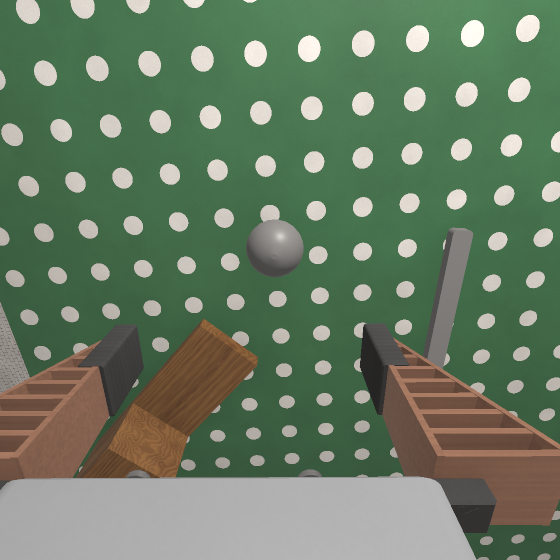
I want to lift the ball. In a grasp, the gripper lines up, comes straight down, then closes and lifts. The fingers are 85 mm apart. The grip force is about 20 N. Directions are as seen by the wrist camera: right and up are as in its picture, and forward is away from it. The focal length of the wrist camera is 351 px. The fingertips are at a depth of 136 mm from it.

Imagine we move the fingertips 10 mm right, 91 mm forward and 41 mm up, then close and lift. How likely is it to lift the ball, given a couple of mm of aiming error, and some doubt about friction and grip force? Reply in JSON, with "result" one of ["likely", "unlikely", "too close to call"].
{"result": "unlikely"}

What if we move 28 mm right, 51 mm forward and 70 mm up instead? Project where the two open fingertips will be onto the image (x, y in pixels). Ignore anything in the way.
[231, 197] and [391, 196]

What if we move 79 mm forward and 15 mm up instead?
[192, 297] and [331, 296]

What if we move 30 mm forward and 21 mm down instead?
[166, 380] and [346, 379]

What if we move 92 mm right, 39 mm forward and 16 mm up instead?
[357, 300] and [529, 299]

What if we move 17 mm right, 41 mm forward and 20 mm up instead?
[207, 292] and [376, 291]

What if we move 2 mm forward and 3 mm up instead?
[143, 337] and [359, 336]

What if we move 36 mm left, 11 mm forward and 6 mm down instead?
[64, 356] and [267, 355]

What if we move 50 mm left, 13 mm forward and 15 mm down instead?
[36, 375] and [236, 374]
